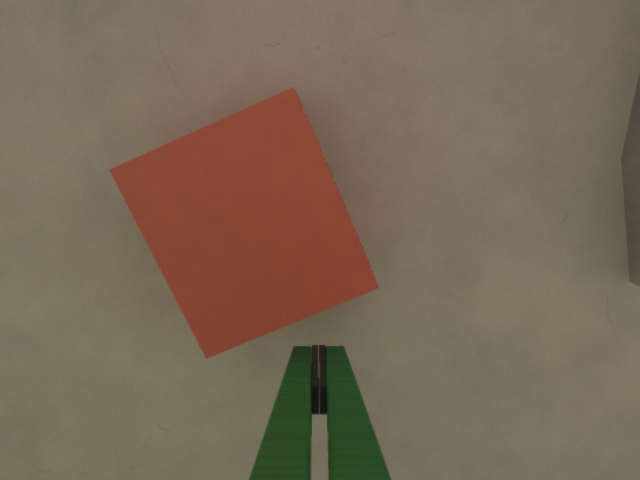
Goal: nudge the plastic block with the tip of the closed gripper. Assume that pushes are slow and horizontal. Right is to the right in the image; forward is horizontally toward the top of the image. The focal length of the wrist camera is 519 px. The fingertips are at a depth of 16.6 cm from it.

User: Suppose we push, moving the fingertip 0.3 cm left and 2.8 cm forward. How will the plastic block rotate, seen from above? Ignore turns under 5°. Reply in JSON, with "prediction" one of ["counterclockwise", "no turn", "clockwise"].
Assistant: {"prediction": "counterclockwise"}
